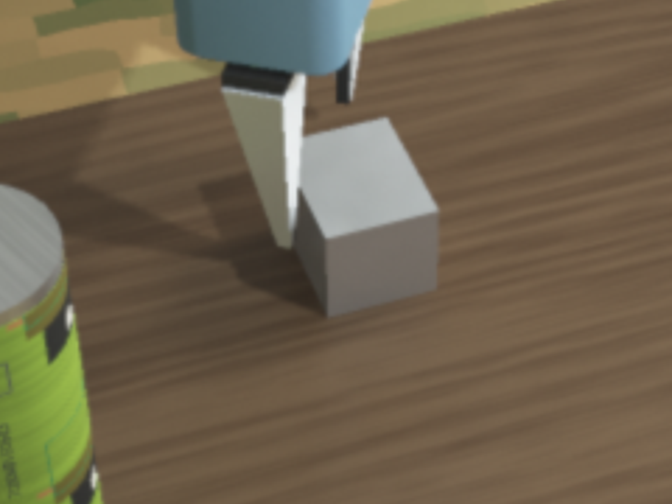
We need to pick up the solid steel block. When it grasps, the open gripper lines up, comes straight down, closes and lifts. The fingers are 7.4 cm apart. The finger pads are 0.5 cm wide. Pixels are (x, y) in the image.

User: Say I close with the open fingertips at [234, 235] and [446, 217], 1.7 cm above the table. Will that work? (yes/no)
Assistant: yes
